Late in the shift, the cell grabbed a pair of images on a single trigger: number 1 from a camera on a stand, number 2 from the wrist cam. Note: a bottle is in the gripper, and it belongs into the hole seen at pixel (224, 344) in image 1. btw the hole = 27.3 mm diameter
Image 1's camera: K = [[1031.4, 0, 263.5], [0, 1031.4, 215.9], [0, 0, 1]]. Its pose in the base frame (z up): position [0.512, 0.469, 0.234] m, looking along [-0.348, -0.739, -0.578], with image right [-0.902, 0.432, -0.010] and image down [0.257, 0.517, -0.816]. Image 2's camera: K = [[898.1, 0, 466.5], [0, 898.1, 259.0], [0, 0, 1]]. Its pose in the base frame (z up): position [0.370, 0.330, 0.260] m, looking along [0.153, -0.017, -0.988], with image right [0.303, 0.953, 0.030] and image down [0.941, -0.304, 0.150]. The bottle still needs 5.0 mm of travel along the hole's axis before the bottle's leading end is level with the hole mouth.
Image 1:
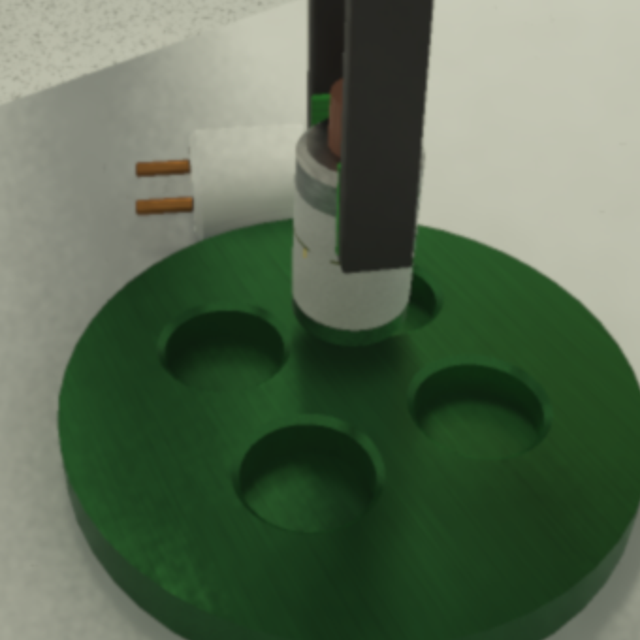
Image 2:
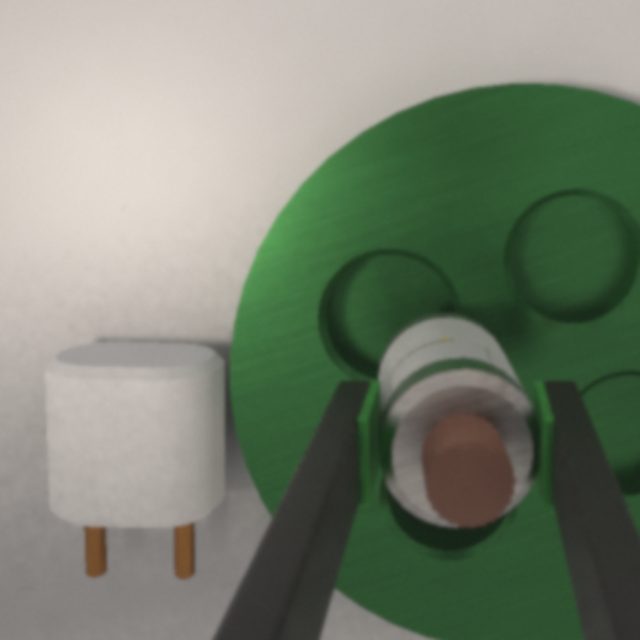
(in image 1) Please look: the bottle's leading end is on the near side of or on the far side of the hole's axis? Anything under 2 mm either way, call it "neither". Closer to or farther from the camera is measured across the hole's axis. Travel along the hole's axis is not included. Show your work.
Image 1: leading end at x=348, y=310, hole at x=224, y=344
Image 2: leading end at x=442, y=372, hole at x=449, y=495
Let g be the gap along the axis, d the offset away from image 1's camera, and s the offset to the right in image 1
s ≈ 28.2 mm
In image 1 it looks 6.2 mm out along the axis: 0.74 g + 0.67 d - 0.05 s = 6.2
In image 2 it looks -0.9 mm across the axis (right is positive): -0.98 d + 0.18 s = -0.9
Solving: g = 4.8 mm, d = 6.1 mm
Final answer: far side

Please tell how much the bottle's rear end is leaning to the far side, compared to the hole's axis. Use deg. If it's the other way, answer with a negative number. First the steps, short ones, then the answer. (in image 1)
If it were straight, the bottle would be seen about 50° from end-on
It's seen about 46° from end-on
Its rear end leans 50 - 46 = 4° to the near side, so its leading end points to the far side
Final answer: -4

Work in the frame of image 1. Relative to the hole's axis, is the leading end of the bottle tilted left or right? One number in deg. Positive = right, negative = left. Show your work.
Leading end at x=348, y=310
10 mm back along its center line: x=351, y=278
If it were straight, that would be at x=350, y=276
The difference has a component of 0.5 px right
At about 4.52 px/mm, that's 0.5 / 4.52 = 0.1 mm
Its rear end leans asin(0.1 / 10) = 1° that way, so its leading end points left
Final answer: -1
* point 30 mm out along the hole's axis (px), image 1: x=219, y=237
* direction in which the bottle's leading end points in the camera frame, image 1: [0.00, 0.78, 0.63]
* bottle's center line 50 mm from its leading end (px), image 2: x=465, y=462
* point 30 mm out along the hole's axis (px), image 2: x=451, y=562
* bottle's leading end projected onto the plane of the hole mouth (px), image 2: x=442, y=365
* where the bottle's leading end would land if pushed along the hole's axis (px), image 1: x=348, y=327
